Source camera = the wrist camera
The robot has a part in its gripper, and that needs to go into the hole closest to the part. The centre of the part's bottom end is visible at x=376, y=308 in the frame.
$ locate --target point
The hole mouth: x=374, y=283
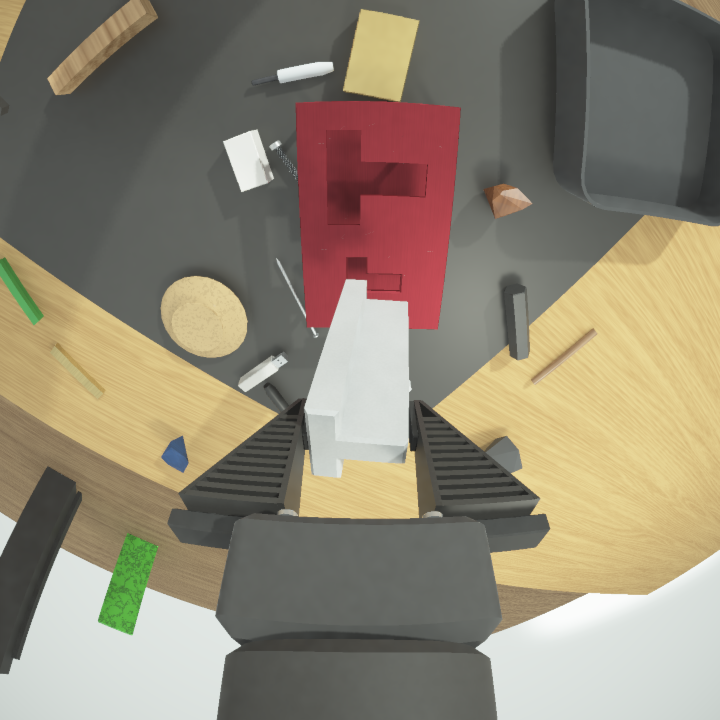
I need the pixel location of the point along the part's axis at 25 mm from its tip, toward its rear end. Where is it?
x=373, y=332
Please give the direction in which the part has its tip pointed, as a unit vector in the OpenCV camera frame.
[0.10, -0.57, 0.82]
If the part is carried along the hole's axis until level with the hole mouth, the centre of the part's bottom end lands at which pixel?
x=374, y=277
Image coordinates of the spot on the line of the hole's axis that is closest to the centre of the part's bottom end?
x=375, y=314
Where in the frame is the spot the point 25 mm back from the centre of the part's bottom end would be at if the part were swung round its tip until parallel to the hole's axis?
x=378, y=333
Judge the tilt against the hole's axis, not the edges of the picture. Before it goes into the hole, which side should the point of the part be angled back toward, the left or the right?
It should be angled back toward the left.
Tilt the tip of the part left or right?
Left
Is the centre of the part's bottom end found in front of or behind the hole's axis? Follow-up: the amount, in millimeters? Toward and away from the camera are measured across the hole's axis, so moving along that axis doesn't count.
4 mm in front
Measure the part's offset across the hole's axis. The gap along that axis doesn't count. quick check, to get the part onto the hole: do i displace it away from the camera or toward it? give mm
away from the camera, 4 mm
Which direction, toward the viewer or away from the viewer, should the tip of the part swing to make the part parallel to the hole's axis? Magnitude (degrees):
2° toward
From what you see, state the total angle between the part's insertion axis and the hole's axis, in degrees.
6
